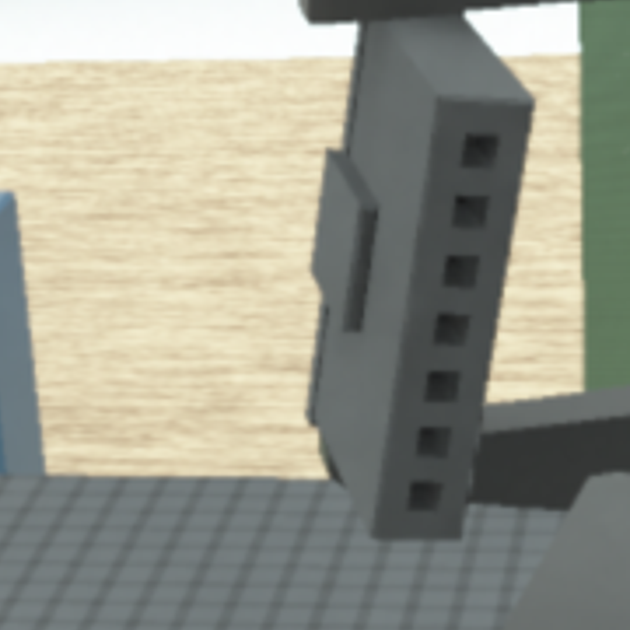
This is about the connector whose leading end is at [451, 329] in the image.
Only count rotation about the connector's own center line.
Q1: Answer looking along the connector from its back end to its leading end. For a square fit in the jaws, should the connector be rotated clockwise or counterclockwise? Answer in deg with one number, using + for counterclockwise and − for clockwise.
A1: -10
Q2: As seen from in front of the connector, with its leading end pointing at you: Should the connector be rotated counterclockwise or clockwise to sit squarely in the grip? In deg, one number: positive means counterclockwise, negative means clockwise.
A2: +10
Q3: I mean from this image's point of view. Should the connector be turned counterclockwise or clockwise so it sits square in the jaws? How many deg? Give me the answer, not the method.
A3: 10° counterclockwise
